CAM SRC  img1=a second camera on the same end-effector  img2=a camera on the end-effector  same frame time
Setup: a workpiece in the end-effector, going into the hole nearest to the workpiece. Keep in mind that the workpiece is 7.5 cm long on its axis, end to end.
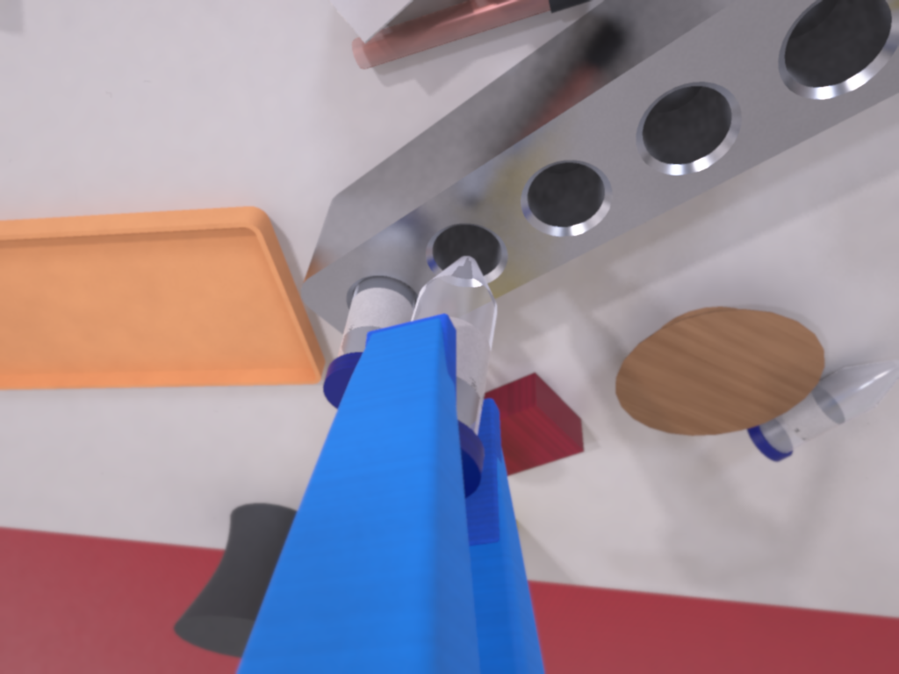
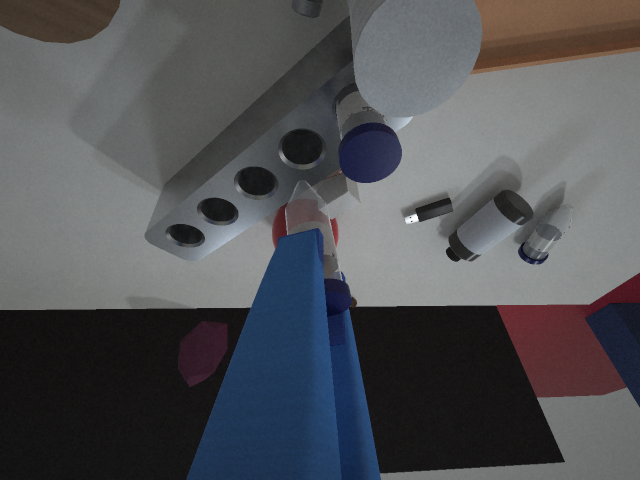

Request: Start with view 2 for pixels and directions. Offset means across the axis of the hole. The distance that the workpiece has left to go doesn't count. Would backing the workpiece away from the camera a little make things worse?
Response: Yes
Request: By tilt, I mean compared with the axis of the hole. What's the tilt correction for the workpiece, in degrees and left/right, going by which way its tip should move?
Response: 5° right
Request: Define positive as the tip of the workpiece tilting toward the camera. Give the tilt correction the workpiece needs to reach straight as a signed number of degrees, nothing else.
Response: -3
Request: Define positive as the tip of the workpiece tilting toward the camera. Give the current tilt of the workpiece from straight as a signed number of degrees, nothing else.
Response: 3
